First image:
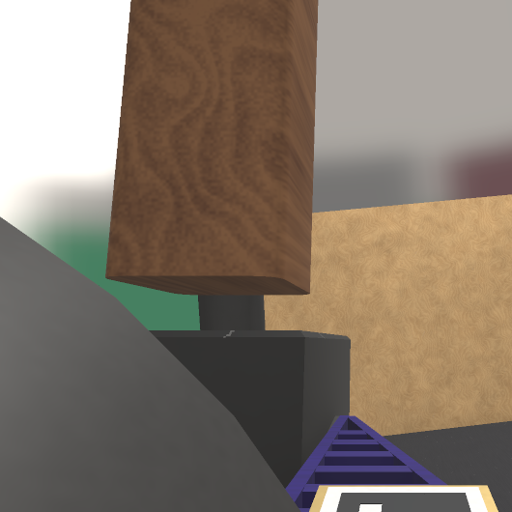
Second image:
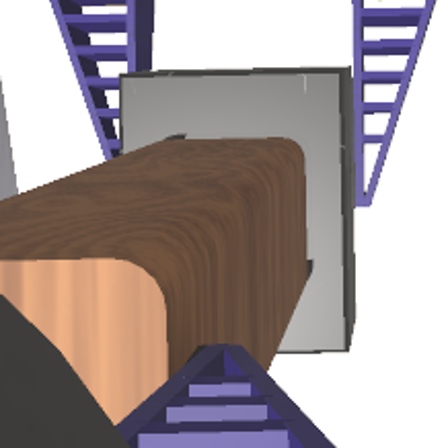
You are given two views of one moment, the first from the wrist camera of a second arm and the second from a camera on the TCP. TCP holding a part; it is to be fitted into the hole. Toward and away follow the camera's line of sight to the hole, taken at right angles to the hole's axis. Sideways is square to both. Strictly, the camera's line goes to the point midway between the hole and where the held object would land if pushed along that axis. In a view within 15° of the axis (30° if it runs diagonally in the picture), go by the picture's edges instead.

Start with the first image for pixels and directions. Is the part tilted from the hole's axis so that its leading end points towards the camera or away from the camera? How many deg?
0 deg
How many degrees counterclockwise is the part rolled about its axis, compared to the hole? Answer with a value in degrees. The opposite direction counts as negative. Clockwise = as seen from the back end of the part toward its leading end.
0
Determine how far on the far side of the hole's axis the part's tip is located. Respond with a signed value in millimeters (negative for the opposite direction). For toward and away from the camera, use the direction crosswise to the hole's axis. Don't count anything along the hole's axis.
0.0
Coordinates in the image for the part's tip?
[221, 287]
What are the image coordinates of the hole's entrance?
[219, 333]
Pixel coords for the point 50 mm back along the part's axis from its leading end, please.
[233, 79]
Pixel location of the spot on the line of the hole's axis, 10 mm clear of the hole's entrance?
[221, 288]
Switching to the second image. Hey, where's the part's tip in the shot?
[225, 219]
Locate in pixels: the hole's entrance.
[233, 211]
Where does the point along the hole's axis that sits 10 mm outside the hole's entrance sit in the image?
[225, 219]
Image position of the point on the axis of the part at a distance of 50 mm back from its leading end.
[165, 275]
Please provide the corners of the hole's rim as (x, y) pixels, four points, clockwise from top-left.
[154, 134], [310, 131], [313, 287], [156, 291]
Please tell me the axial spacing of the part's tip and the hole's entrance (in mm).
10.4 mm
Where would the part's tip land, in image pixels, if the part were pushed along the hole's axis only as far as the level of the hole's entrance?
[233, 211]
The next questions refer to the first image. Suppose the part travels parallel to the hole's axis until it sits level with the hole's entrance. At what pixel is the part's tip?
[219, 333]
